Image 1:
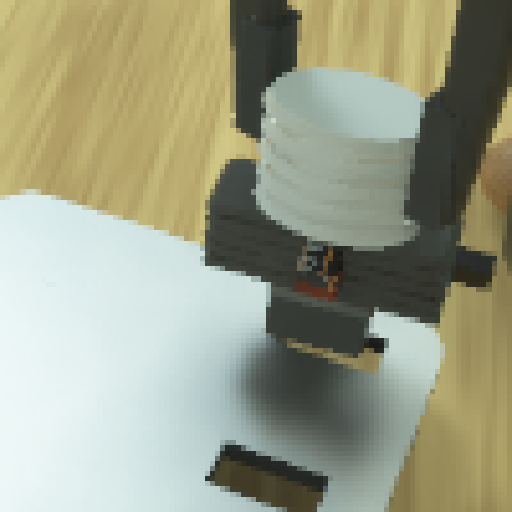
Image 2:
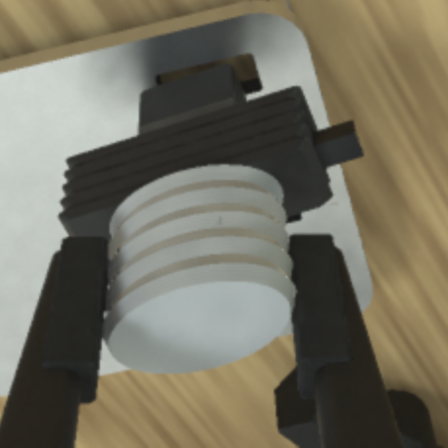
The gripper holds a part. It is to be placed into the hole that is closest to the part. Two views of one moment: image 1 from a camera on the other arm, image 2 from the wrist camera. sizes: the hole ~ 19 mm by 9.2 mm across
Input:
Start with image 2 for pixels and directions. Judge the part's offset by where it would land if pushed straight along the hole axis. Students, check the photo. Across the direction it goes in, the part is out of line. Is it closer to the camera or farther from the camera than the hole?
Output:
Farther
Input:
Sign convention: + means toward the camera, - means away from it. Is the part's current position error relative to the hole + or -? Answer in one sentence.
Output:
The error is -.
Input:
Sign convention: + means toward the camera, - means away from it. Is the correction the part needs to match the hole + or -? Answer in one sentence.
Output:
The correction is +.
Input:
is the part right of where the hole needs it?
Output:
no
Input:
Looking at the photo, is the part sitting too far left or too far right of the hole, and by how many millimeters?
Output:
Too far left, 3 mm
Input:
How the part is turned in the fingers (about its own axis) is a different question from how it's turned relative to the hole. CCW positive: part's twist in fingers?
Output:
+20°
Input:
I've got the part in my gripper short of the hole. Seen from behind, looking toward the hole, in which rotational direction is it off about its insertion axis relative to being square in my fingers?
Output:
Counter-clockwise
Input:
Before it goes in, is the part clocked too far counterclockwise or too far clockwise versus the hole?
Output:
counterclockwise
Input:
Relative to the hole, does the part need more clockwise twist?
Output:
Yes.
